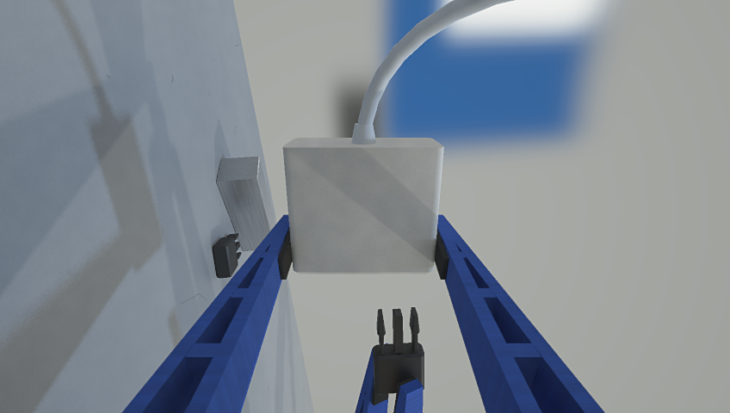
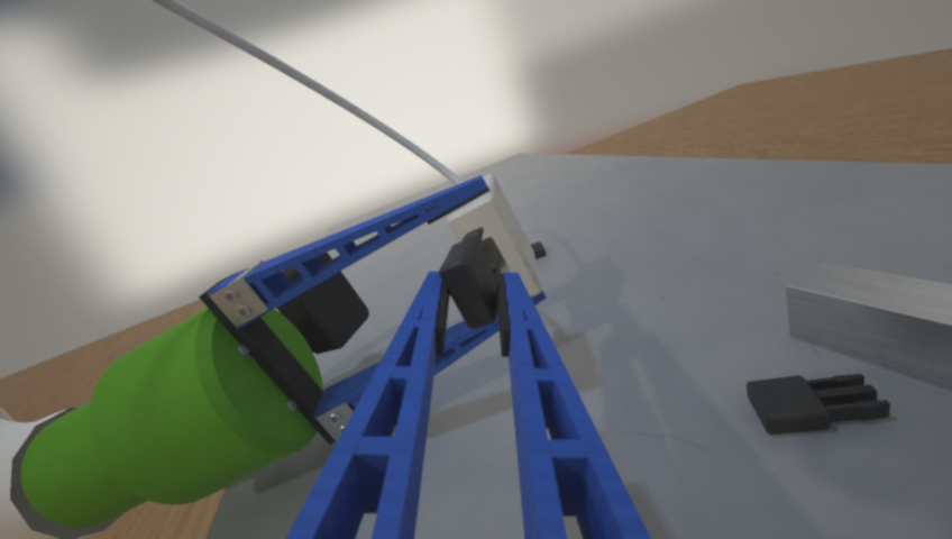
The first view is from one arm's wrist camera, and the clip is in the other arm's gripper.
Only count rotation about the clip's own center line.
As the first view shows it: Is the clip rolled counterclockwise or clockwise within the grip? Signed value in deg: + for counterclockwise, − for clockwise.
-27
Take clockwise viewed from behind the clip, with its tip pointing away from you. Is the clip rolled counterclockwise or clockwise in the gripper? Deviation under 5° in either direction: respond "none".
counterclockwise
